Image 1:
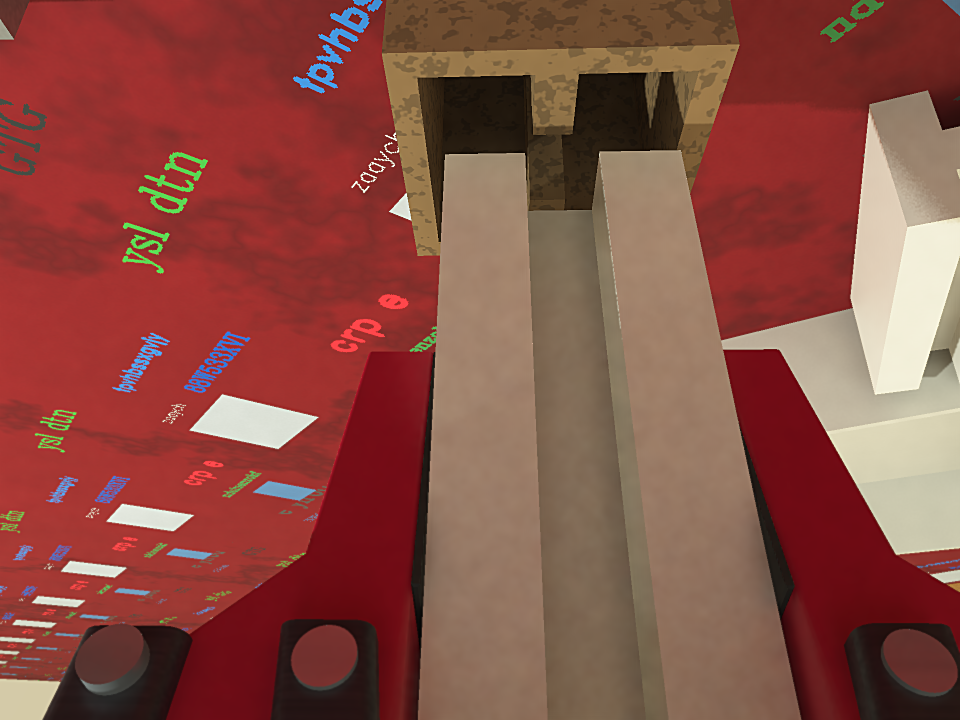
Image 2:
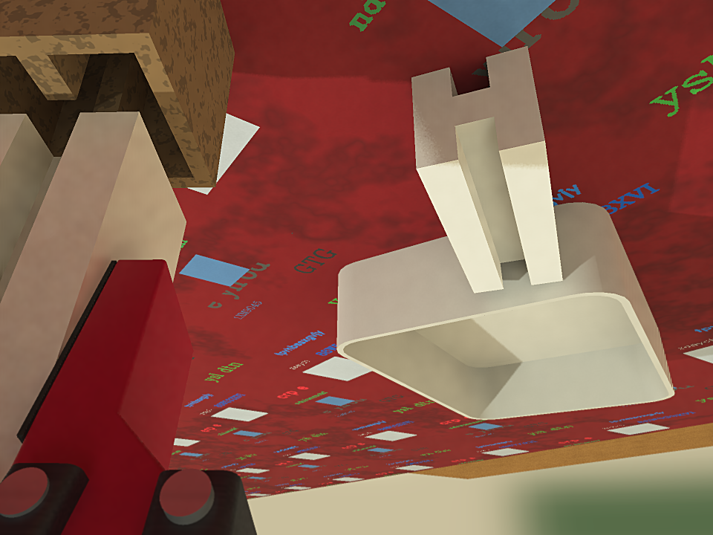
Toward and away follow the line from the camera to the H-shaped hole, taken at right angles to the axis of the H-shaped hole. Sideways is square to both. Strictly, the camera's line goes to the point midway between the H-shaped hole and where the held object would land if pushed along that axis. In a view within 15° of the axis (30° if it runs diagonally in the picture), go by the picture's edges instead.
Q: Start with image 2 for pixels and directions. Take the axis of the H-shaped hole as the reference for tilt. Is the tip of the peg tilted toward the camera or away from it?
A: away

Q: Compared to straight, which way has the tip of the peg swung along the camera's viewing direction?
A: Away from the camera

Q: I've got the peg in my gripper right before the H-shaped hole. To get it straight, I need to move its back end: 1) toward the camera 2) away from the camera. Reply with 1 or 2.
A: 2

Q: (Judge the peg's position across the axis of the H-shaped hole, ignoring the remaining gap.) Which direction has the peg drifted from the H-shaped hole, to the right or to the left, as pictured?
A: It has drifted to the right.

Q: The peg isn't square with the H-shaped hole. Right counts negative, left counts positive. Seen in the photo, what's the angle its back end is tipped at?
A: 4°

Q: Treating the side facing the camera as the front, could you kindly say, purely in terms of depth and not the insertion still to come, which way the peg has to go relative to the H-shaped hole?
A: Toward the front

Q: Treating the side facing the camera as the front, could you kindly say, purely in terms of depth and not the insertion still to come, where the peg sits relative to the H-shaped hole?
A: Behind it
